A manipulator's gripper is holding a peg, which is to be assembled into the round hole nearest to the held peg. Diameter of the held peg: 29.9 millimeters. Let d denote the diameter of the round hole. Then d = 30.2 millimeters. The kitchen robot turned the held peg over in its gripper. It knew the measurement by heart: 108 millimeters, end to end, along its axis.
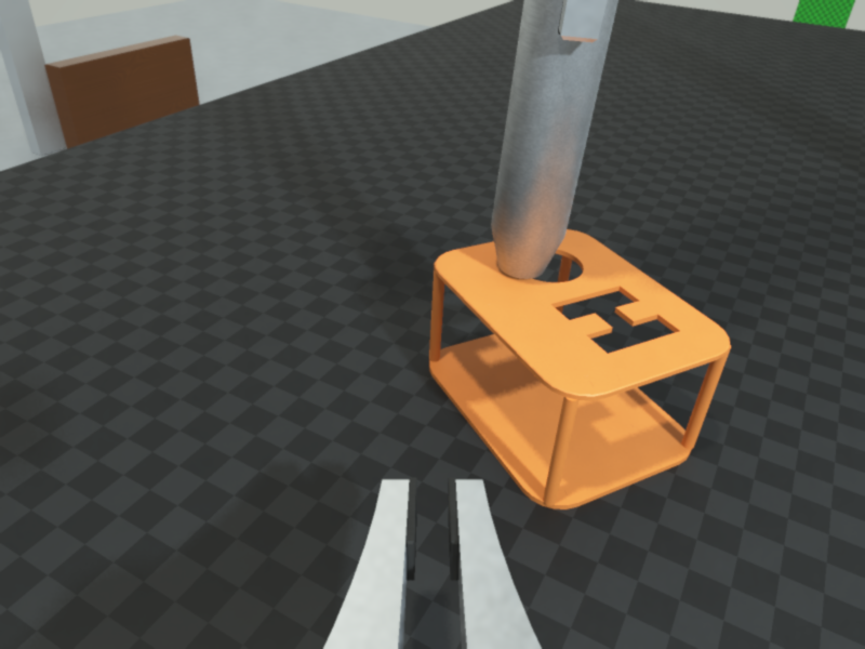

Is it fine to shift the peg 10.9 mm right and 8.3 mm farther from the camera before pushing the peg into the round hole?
No. Swing the peg's top 2.3° left, pivoting on its tip. Then make that move, and slide it straight in.
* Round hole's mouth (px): [547, 264]
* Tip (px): [521, 266]
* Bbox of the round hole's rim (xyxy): [512, 247, 583, 282]
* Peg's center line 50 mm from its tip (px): [542, 152]
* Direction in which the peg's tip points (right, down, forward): [-0.08, 0.79, 0.60]
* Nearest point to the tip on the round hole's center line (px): [548, 260]
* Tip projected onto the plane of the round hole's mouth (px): [520, 270]
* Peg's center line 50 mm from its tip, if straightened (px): [537, 149]
